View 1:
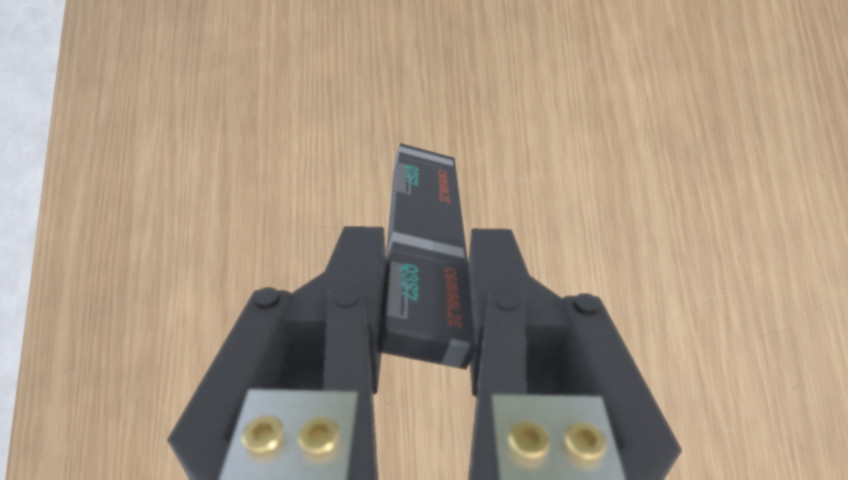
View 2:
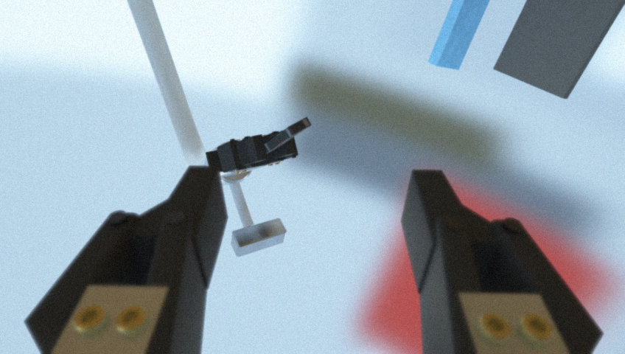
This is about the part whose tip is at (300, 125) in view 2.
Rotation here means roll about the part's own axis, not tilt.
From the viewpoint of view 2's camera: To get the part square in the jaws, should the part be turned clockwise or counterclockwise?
clockwise
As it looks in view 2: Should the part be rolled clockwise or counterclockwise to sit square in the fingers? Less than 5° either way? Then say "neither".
clockwise
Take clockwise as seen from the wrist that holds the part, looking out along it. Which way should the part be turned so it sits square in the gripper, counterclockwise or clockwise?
counterclockwise
